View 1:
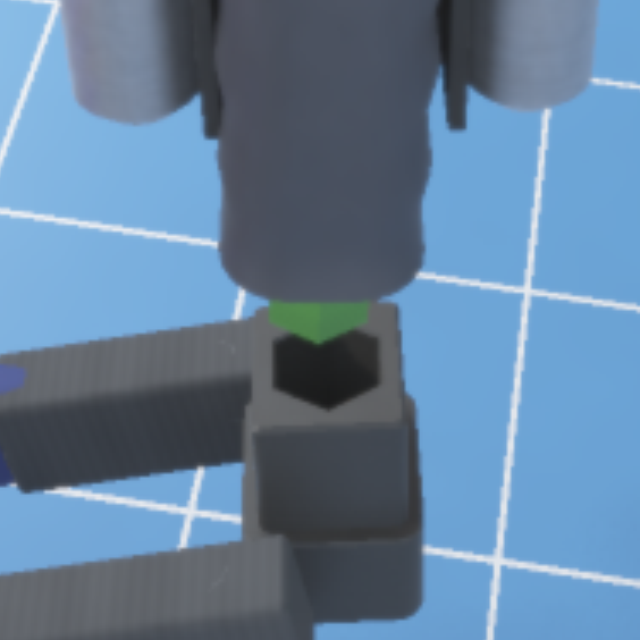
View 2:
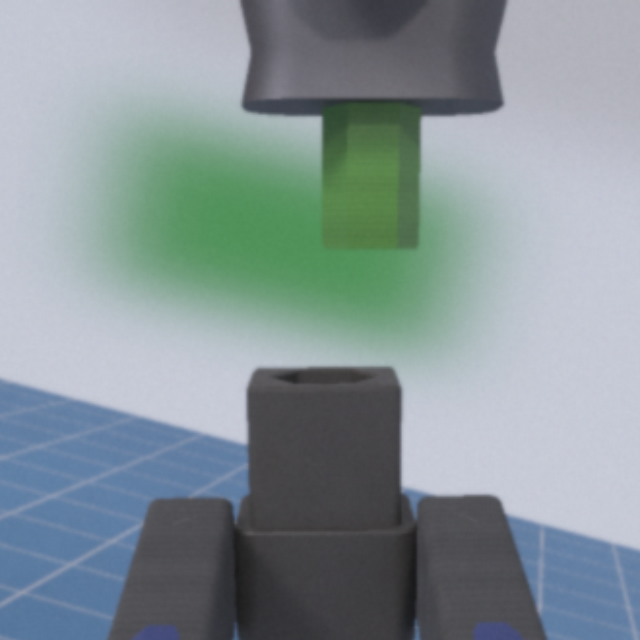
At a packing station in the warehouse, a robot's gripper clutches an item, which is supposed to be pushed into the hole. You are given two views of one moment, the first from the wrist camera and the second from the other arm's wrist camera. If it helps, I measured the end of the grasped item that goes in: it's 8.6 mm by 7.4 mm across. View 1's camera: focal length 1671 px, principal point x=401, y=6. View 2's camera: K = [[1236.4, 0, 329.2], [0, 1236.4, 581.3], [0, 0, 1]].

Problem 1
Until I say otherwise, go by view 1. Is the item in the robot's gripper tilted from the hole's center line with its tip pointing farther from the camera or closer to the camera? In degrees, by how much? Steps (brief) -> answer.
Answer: If it were straight, the item would be seen about 44° from end-on
It's seen about 43° from end-on
Its tail end leans 44 - 43 = 1° closer to the camera, so its tip points farther from the camera
Answer: farther, 1°
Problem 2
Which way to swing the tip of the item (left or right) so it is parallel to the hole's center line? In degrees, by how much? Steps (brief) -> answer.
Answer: Tip at x=317, y=302
20 mm back along its center line: x=323, y=100
If it were straight, that would be at x=309, y=98
The difference has a component of 14.6 px right
At about 14.53 px/mm, that's 14.6 / 14.53 = 1.0 mm
Its tail end leans asin(1.0 / 20) = 3° that way, so its tip points left
Answer: right, 3°
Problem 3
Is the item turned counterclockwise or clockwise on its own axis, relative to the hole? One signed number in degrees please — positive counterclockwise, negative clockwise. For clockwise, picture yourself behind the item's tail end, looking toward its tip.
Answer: 0
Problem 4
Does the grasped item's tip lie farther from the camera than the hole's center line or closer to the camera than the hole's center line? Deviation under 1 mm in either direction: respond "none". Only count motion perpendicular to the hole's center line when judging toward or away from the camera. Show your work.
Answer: View 1: tip at x=317, y=302, hole at x=327, y=361
View 2: tip at x=370, y=248, hole at x=323, y=375
Let g be the gap along the axis, d the offset away from view 1's camera, and s the offset to the right in view 1
s ≈ -0.6 mm
In view 1 it looks 4.4 mm out along the axis: 0.67 g + 0.74 d = 4.4
In view 2 it looks 11.1 mm out along the axis: 0.99 g + 0.15 s = 11.1
Solving: g = 11.3 mm, d = -4.3 mm
Answer: closer
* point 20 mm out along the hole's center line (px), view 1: x=320, y=179
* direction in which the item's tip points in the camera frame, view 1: [-0.05, 0.80, 0.59]
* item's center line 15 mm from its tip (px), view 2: x=372, y=67
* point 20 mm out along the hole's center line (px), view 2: x=321, y=145
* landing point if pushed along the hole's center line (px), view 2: x=370, y=376
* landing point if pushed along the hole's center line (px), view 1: x=321, y=402
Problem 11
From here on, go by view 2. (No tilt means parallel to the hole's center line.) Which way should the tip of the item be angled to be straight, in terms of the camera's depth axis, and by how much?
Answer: Away from the camera, 3°
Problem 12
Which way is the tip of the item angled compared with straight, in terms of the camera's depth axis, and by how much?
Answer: Toward the camera, 3°
